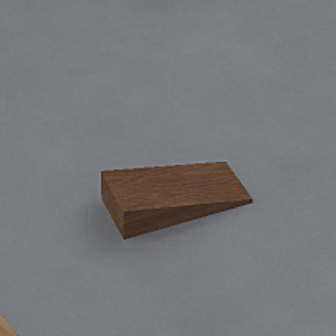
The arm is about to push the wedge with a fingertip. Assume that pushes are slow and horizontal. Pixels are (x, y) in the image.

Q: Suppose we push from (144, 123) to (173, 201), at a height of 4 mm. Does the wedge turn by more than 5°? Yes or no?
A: Yes
